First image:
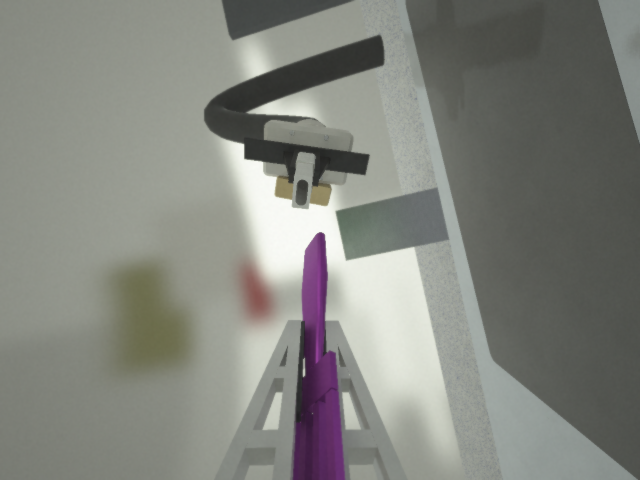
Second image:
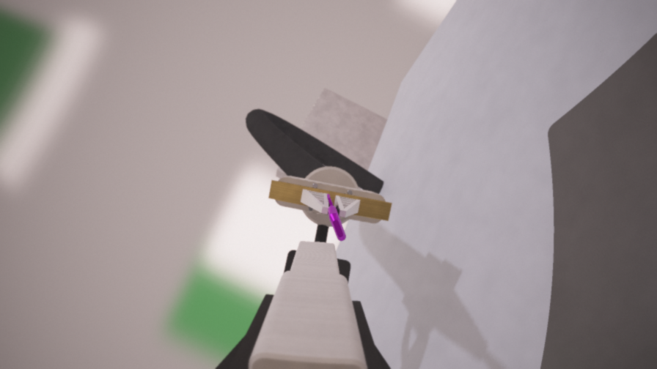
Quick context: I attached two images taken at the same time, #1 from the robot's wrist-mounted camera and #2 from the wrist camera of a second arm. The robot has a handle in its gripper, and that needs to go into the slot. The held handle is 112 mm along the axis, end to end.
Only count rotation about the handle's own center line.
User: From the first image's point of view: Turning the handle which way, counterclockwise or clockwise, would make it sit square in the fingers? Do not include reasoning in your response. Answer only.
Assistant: counterclockwise

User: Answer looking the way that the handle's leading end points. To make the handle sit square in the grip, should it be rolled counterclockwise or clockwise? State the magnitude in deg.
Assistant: counterclockwise, 32°

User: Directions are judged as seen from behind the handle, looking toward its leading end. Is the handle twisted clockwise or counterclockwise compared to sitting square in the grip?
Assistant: clockwise

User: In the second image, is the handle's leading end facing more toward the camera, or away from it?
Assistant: toward
